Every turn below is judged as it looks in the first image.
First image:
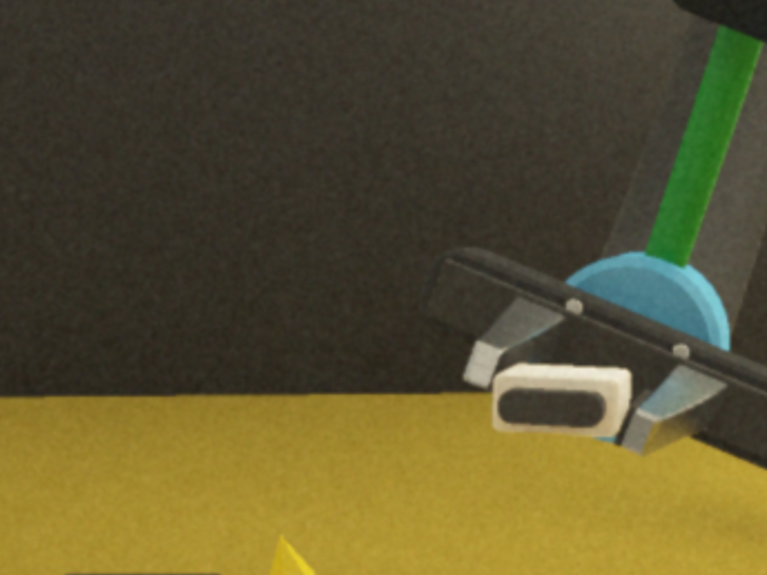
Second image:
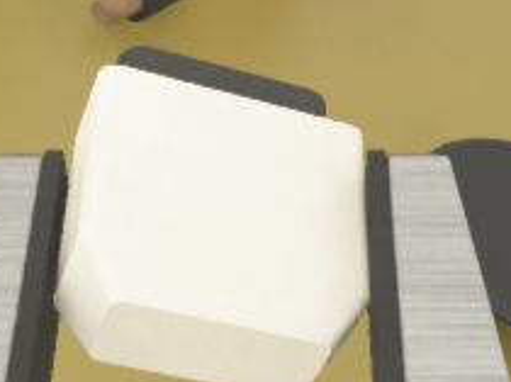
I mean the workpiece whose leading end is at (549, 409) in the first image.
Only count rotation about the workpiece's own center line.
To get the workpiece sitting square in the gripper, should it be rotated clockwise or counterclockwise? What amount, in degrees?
clockwise, 19.7 degrees
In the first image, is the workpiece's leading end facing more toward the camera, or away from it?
toward
